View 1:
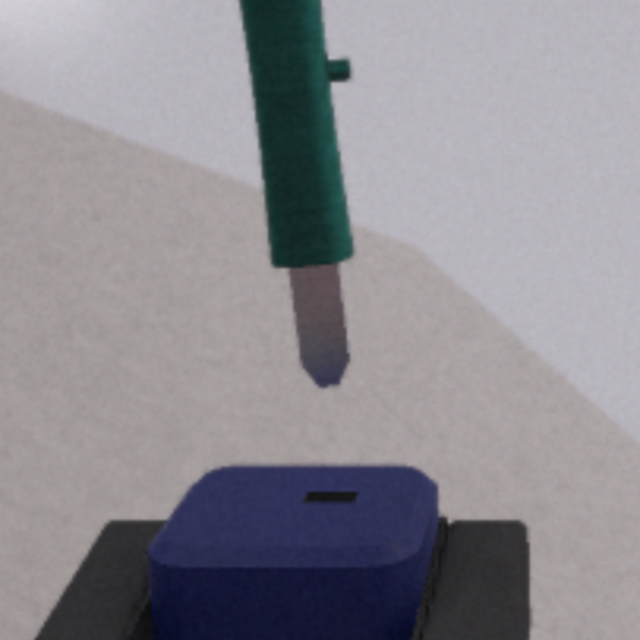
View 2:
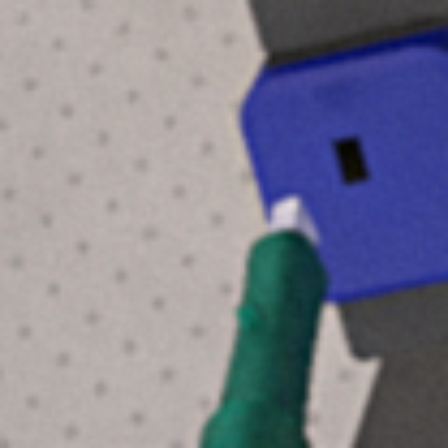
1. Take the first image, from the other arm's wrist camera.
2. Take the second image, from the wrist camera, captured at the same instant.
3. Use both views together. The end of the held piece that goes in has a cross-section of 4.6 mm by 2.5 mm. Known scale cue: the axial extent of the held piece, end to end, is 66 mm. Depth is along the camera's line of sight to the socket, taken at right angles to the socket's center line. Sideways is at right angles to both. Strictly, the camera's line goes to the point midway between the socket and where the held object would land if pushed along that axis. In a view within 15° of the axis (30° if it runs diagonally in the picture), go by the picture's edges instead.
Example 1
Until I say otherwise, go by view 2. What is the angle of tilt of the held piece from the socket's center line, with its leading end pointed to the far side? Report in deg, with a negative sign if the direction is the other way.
-1
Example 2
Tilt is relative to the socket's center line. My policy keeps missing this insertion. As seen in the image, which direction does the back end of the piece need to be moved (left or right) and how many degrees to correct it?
Left, 5 degrees
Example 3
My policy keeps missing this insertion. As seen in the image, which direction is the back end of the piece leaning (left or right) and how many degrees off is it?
Right, 5 degrees
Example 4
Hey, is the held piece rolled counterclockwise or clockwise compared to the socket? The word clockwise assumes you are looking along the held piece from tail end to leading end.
counterclockwise
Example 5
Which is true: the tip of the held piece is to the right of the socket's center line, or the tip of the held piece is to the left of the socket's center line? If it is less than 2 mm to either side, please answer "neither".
left
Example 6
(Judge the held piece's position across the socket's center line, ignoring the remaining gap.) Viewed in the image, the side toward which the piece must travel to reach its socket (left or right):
Right
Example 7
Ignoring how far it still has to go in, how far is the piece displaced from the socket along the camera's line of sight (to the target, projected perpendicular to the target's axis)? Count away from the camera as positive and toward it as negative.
+2.6 mm
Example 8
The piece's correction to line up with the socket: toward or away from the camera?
Toward
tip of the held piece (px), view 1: (329, 385)
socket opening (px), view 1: (330, 497)
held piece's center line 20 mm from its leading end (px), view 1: (303, 183)
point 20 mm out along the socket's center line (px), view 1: (321, 294)
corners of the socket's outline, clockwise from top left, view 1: (307, 491), (358, 491), (353, 502), (302, 502)
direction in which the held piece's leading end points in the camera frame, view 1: [0.06, 0.95, 0.30]
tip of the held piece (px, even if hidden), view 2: (298, 209)
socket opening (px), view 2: (351, 160)
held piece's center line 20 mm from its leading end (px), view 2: (282, 304)
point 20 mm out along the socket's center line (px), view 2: (323, 237)
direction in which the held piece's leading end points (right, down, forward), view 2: [-0.07, -0.37, 0.93]
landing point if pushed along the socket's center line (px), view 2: (313, 172)
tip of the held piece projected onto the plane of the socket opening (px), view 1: (333, 482)
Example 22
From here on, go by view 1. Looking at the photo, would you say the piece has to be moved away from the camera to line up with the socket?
No
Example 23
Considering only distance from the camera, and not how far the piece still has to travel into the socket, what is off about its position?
It is too far from the camera
